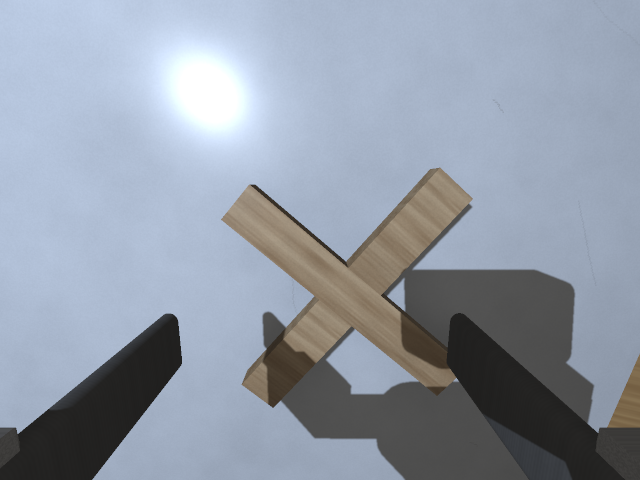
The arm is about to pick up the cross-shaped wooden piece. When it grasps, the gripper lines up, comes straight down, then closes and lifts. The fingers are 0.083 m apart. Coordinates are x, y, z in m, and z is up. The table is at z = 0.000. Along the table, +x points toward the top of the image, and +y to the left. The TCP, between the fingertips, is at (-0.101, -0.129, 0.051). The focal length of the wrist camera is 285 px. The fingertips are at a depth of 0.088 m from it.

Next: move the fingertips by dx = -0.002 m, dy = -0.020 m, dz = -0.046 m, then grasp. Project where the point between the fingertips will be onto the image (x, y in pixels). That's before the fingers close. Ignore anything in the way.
(357, 292)

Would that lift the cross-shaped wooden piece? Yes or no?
Yes

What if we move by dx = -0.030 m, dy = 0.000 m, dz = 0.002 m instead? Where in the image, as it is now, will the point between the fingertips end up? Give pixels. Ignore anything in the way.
(314, 429)

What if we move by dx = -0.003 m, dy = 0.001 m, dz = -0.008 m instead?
(312, 337)

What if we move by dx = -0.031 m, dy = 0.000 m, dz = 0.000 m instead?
(314, 426)

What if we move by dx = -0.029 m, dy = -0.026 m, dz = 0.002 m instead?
(395, 427)

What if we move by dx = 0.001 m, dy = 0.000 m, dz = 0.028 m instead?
(311, 405)

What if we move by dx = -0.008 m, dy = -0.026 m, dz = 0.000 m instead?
(395, 363)
